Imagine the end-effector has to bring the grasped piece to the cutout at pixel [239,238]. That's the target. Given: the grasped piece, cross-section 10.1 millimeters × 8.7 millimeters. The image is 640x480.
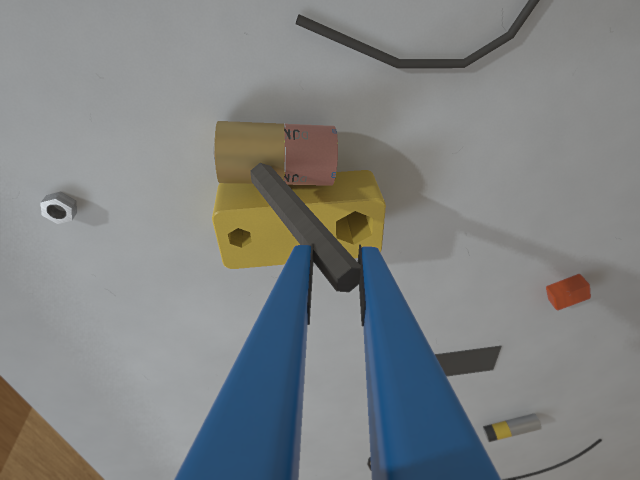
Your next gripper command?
Tilt the grasped piece's back end 22° left and 4° away from the camera, pivoting on its tip. Roll it 2° counterclockwise, as seen from its back end. Shift the grasped piece 7 mm left and 35 mm away from the camera. Then slide it straight in.
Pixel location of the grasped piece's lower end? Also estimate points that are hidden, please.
x=260, y=173
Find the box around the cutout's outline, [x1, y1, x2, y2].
[227, 228, 251, 247]
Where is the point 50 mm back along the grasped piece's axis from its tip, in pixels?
x=317, y=241
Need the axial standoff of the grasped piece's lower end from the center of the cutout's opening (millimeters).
2 mm
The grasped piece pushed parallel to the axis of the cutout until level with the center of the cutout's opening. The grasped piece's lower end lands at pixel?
x=260, y=171
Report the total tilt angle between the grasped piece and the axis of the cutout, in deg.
22°
